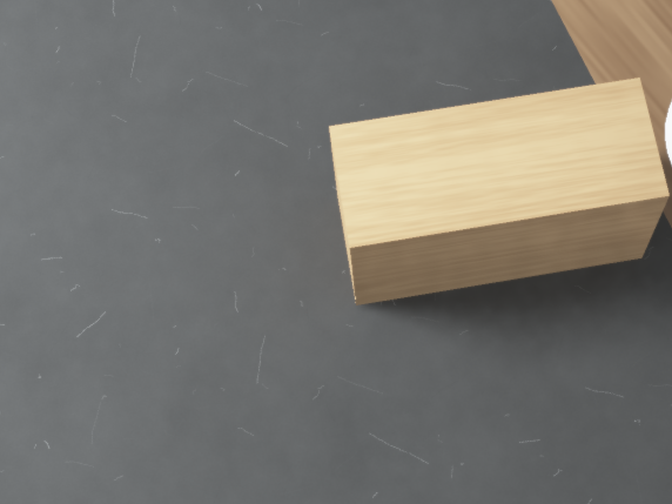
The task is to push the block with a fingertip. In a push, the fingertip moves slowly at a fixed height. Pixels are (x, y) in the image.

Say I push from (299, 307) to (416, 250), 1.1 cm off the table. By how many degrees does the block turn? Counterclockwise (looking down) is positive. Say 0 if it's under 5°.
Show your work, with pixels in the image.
In the image, it goes mostly right.
The center of mass is at (493, 195). Projected to the push's height, it's at (490, 216).
The push's line passes through the center of mass.
Pushing right, through the center of mass, slides it with almost no turn.
Answer: 0
